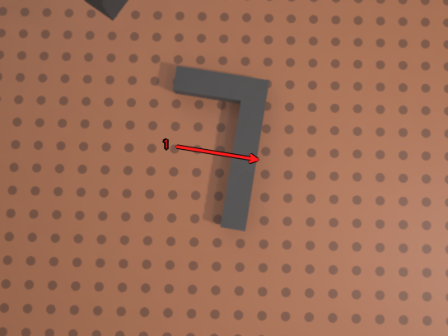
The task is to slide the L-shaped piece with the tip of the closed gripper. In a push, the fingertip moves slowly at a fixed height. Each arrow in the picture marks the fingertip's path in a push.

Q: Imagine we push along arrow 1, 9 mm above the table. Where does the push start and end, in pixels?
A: From [177, 146] to [256, 159]

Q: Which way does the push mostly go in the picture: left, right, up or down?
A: right

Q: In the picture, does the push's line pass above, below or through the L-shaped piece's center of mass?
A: Below it

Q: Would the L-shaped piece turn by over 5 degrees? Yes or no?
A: Yes
